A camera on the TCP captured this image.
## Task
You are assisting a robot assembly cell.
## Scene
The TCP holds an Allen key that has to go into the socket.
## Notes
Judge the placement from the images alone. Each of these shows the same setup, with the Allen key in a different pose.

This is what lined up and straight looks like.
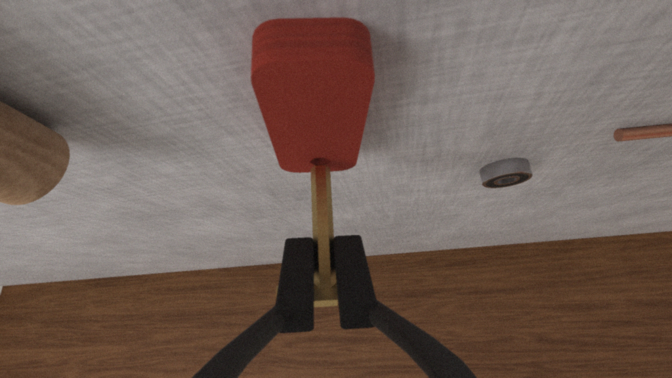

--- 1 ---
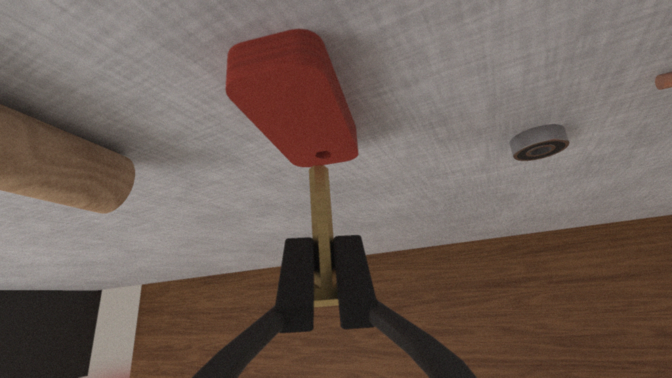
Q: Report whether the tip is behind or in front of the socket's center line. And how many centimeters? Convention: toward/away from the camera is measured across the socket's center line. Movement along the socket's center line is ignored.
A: 1.05 cm in front

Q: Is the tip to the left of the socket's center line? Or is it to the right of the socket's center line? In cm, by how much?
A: 0.24 cm left

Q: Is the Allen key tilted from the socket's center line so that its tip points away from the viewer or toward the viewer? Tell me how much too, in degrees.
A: 1° away

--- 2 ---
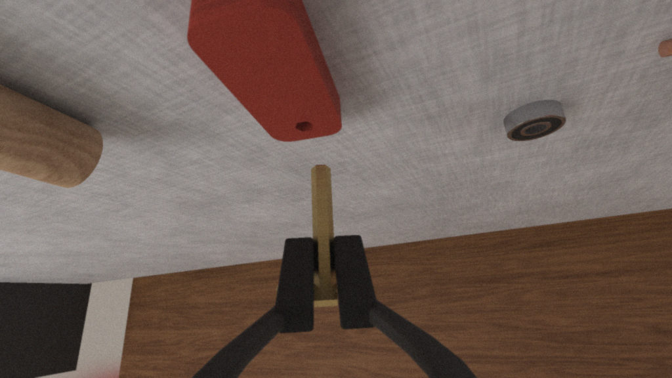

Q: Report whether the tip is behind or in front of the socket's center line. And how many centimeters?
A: 0.06 cm behind

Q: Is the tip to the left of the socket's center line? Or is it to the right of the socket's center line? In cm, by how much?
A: 0.55 cm right

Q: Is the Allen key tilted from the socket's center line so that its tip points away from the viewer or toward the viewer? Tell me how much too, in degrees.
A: 1° away

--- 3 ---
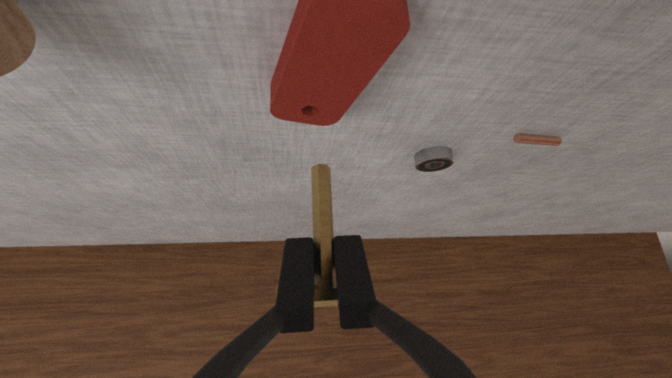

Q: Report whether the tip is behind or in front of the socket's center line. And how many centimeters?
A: 0.20 cm in front

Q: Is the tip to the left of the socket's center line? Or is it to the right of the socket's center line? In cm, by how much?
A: 0.33 cm right

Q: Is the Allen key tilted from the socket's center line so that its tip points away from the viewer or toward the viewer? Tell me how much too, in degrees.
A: 0°
